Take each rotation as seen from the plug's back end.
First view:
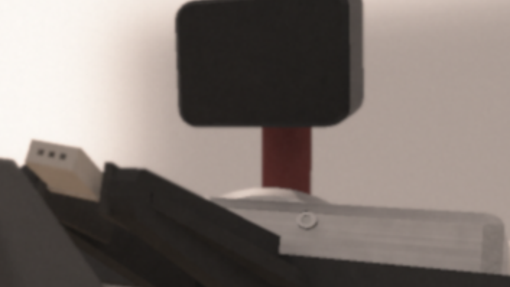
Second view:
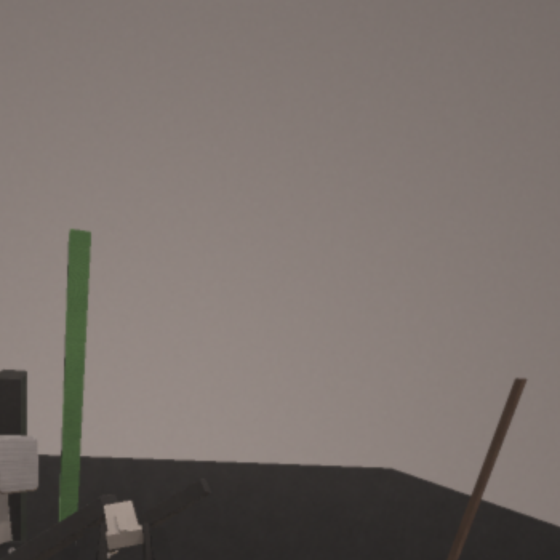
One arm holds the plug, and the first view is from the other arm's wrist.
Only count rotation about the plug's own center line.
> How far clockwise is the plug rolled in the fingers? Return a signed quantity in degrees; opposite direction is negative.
-7
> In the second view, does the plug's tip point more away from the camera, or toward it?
away
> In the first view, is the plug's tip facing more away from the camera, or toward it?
toward
